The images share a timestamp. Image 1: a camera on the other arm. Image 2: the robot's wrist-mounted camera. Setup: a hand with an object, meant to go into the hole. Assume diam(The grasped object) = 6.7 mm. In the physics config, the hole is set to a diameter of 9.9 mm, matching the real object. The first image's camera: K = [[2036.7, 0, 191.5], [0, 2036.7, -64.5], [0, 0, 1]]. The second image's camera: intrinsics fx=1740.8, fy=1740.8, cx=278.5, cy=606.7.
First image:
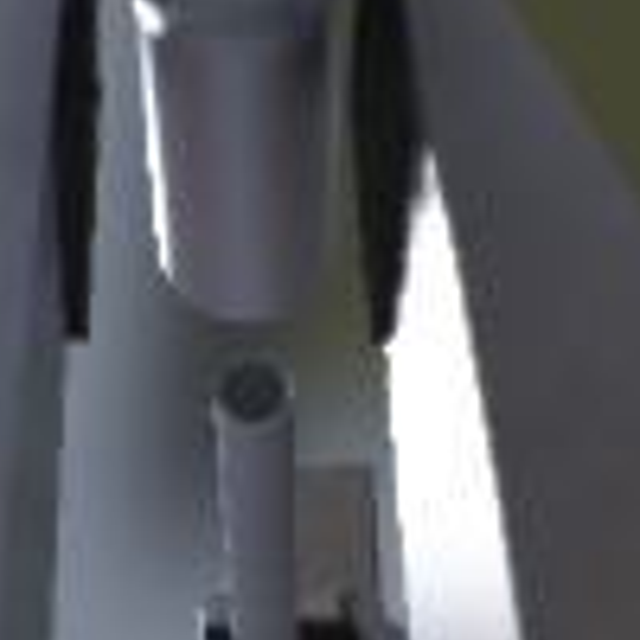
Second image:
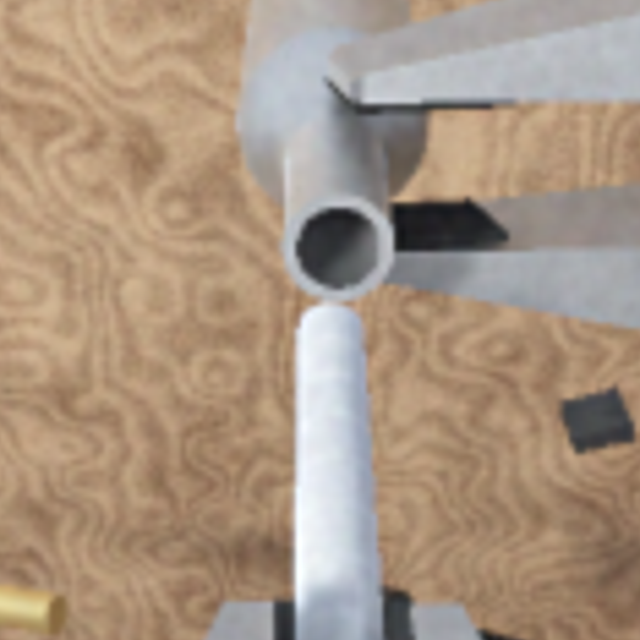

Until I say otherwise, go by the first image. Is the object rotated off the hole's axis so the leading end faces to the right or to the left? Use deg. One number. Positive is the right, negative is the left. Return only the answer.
0

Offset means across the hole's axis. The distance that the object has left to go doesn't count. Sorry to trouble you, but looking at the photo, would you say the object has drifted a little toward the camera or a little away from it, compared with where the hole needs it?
away

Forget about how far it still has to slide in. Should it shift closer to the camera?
Yes
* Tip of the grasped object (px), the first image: (253, 390)
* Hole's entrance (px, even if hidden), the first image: (247, 243)
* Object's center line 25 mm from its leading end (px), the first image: (259, 517)
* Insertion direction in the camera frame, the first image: [-0.04, -0.64, -0.77]
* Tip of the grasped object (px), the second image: (331, 333)
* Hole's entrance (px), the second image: (338, 248)
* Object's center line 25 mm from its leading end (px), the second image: (334, 442)
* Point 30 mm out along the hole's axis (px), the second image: (342, 353)
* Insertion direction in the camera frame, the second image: [0.01, -0.53, 0.85]
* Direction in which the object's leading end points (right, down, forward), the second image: [0.01, -0.53, 0.85]
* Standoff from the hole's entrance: 25.0 mm
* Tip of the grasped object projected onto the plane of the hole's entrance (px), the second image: (328, 247)
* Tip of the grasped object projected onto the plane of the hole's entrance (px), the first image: (246, 231)
